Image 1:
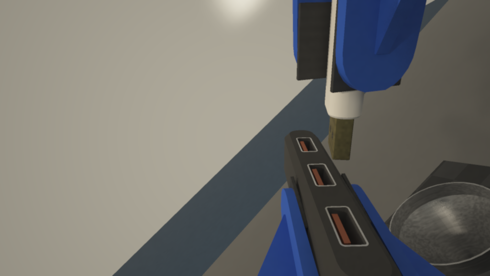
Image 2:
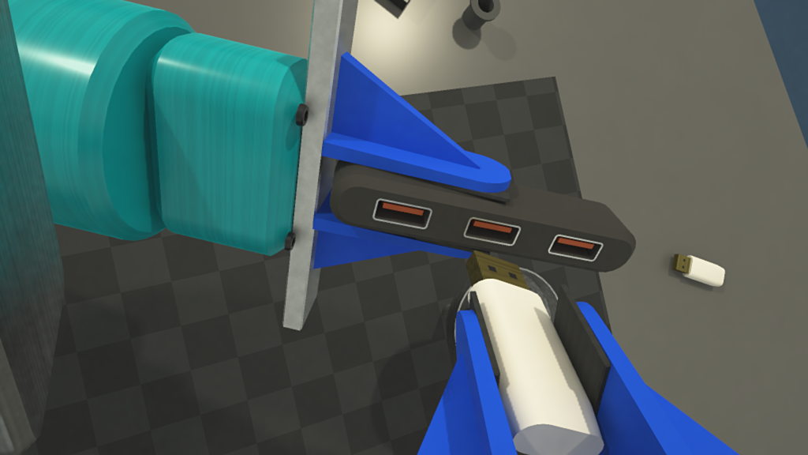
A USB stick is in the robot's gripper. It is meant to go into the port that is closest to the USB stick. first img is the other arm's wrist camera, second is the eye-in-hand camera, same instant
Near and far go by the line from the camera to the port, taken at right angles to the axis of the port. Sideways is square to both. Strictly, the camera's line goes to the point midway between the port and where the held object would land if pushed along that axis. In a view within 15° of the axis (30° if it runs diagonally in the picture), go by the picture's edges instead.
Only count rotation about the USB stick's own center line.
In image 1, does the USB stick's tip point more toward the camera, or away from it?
Away

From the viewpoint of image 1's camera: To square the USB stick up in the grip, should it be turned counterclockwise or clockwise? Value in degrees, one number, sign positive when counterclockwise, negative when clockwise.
27

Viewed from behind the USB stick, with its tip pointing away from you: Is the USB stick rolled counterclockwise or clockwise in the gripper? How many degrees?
Clockwise, 27°

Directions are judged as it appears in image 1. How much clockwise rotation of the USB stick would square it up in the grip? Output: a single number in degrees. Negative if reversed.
-27

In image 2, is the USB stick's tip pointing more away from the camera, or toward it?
Away

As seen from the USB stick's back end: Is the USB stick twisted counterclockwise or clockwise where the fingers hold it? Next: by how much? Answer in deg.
Clockwise, 27°
